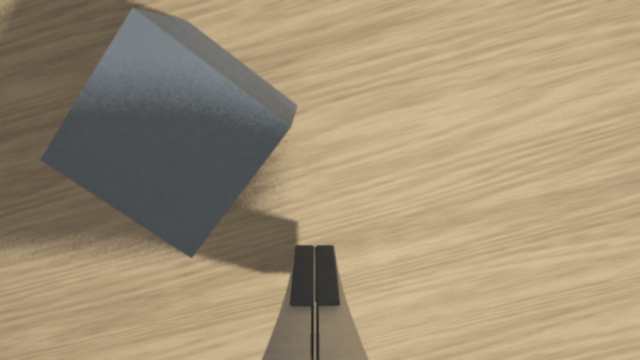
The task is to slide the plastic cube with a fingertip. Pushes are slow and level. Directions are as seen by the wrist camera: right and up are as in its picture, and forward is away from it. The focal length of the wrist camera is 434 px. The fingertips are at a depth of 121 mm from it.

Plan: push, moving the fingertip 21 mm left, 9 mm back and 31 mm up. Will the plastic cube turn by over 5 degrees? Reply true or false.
false

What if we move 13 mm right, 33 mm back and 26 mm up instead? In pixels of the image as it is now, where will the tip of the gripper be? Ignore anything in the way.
[378, 178]

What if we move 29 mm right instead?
[417, 272]
